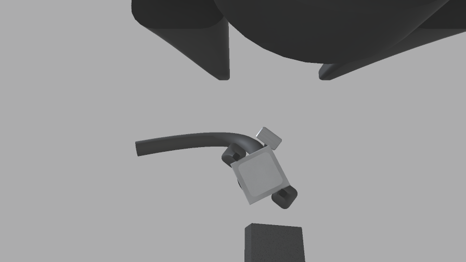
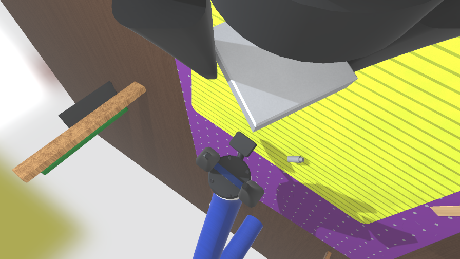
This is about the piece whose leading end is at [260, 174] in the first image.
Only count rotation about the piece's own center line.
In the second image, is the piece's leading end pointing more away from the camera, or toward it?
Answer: Away
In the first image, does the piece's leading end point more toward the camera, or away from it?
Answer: Toward
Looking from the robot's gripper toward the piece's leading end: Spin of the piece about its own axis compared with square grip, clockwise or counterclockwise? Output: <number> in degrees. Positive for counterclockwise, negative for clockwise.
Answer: 25.8
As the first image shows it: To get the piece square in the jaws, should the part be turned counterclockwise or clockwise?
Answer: Counterclockwise
